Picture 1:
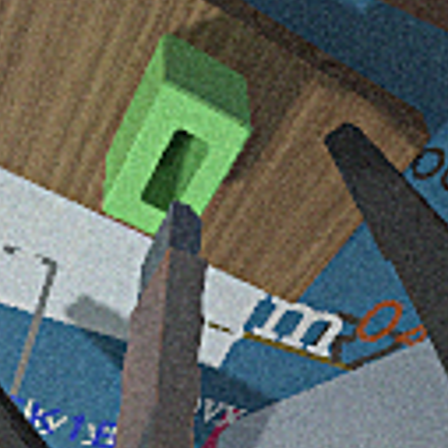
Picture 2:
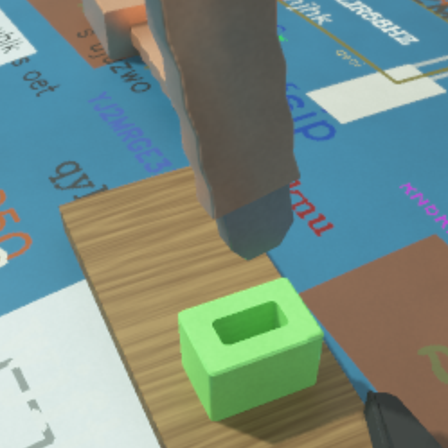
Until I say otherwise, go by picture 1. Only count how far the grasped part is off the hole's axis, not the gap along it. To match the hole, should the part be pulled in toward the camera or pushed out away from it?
Pushed out
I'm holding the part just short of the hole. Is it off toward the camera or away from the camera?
It's off toward the camera.
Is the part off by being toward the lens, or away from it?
Toward the lens, 2.4 mm.
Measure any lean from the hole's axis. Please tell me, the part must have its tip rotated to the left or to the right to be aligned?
To the left.
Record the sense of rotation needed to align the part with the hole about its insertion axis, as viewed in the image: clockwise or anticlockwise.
clockwise
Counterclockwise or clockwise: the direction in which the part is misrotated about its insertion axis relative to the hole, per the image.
counterclockwise
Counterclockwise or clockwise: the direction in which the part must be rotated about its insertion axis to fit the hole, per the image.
clockwise
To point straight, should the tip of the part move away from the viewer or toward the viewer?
away
